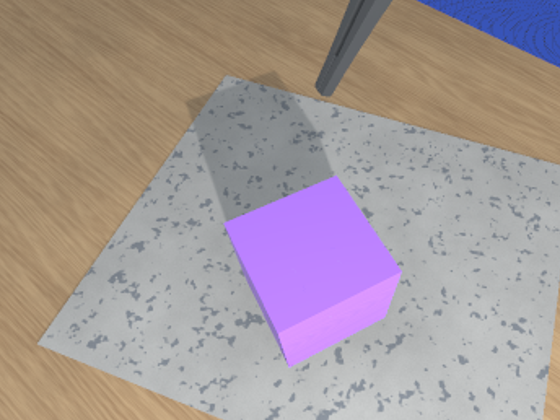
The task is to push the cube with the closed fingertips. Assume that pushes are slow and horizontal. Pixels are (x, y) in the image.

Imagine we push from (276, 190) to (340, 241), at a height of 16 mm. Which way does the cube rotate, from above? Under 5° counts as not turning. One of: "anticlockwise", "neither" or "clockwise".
clockwise
